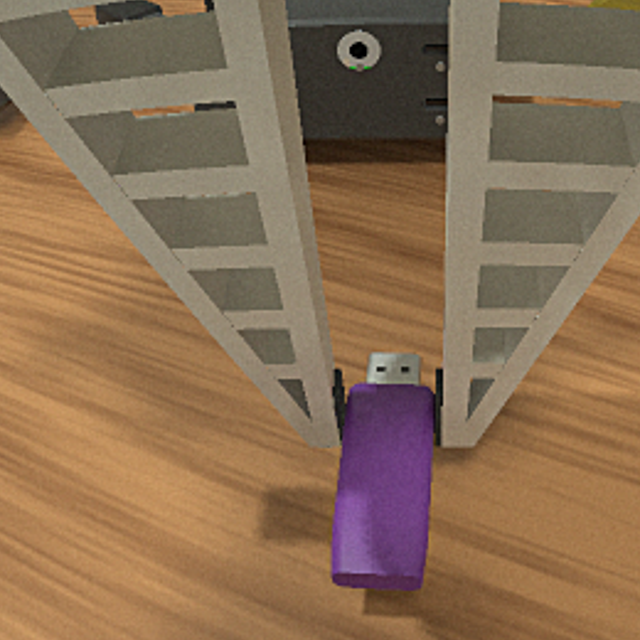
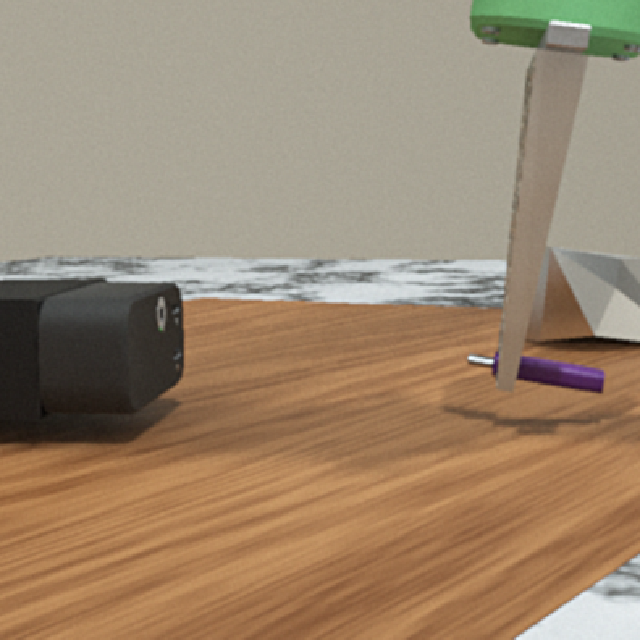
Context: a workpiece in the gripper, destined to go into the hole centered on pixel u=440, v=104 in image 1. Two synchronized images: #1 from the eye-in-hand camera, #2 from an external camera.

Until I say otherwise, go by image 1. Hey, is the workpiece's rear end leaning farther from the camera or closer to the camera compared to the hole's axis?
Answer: farther
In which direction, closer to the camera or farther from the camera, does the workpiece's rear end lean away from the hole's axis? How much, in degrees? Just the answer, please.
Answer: 9.6 degrees farther
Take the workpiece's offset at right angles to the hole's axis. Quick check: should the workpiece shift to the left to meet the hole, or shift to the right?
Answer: It should shift to the right.
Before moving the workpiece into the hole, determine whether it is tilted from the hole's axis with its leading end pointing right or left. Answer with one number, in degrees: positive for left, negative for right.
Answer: -1.4
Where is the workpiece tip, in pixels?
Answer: [395, 356]
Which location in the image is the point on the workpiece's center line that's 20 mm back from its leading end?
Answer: [385, 470]
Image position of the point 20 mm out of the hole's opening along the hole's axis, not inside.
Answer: [439, 143]
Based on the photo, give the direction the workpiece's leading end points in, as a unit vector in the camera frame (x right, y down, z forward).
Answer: [0.05, -0.87, 0.49]
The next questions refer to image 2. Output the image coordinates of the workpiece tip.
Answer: [468, 358]
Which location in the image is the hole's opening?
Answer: [176, 353]
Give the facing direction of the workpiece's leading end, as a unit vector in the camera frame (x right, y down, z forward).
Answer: [-0.95, -0.13, 0.30]
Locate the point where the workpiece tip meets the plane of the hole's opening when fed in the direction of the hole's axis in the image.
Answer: [172, 356]
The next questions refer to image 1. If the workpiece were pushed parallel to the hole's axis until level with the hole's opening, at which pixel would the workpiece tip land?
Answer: [412, 104]
